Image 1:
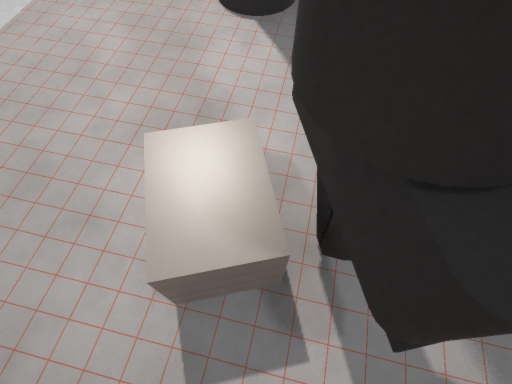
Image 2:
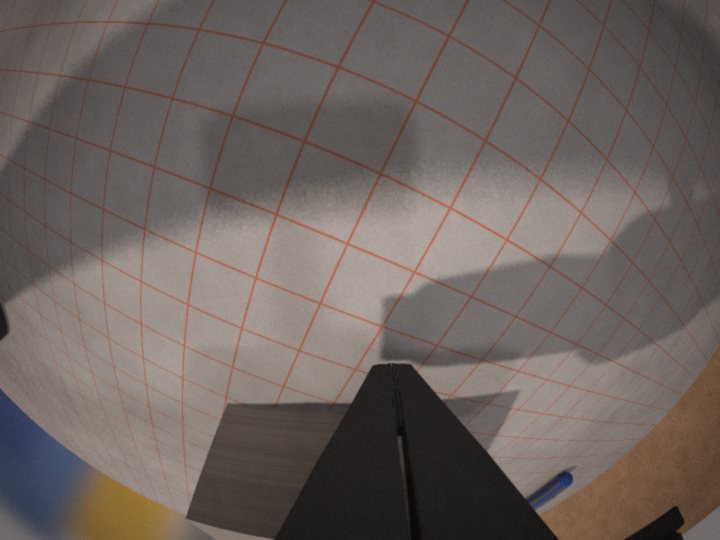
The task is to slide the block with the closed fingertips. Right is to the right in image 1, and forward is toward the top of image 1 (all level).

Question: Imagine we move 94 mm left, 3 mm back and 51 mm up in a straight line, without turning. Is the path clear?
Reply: No
